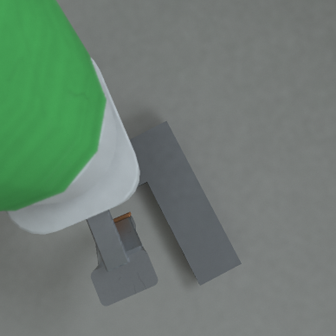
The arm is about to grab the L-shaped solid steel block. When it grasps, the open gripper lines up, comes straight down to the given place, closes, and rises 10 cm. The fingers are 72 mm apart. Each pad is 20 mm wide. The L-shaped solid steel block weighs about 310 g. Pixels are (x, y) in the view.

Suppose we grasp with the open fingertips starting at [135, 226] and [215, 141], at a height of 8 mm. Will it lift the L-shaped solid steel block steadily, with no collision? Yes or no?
Yes
